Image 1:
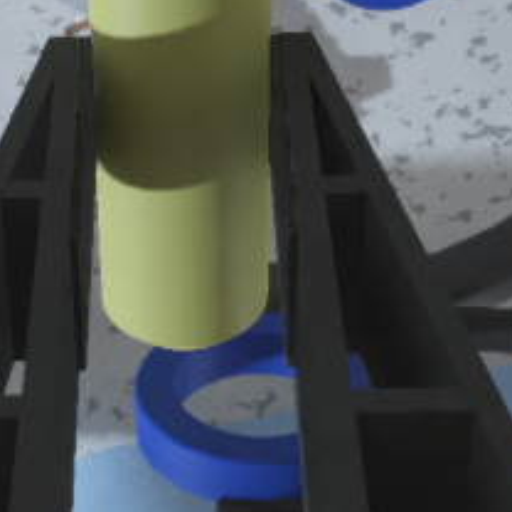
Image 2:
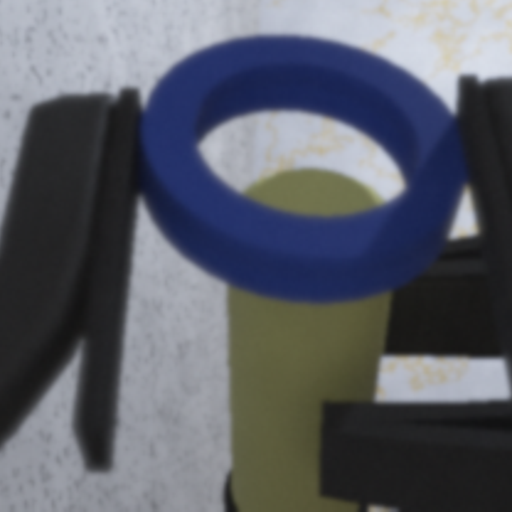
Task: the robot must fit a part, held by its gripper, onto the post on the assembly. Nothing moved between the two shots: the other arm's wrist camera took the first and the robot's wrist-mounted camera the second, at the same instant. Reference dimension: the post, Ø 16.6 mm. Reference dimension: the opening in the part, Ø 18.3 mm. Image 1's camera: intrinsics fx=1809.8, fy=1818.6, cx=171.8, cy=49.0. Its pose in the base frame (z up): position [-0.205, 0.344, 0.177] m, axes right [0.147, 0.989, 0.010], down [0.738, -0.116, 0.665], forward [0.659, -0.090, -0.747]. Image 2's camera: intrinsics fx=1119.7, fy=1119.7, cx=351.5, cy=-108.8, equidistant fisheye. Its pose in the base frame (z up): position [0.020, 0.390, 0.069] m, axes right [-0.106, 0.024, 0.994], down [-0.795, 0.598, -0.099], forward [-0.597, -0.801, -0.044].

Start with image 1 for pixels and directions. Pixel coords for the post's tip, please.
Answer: [185, 308]

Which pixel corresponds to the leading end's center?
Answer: [260, 382]

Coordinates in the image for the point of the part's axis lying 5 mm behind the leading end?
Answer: [260, 420]

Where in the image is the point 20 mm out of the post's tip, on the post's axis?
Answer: [187, 453]

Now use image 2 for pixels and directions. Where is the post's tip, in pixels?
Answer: [312, 212]

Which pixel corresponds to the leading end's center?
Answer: [298, 183]

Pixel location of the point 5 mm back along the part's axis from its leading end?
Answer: [307, 139]

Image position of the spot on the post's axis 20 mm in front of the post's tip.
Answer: [322, 46]

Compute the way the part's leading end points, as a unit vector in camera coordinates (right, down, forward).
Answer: [-0.17, 0.86, 0.48]

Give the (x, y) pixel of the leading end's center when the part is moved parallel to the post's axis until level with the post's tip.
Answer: [294, 272]

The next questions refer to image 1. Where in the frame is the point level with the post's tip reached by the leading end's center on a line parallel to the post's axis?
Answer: [261, 296]

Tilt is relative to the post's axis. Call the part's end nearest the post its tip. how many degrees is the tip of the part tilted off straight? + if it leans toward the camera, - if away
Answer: -6°

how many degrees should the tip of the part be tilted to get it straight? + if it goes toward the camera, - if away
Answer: +6°

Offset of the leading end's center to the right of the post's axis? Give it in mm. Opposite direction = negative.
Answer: 7.8

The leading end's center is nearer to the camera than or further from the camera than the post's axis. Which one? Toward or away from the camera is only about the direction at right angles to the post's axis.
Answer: Further

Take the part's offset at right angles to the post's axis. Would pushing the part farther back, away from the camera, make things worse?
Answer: Yes

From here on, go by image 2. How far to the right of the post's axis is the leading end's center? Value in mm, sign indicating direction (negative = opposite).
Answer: -1.4

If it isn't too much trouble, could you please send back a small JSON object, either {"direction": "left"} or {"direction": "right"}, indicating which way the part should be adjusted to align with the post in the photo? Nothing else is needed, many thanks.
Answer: {"direction": "right"}

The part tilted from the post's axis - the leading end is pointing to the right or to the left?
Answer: Left
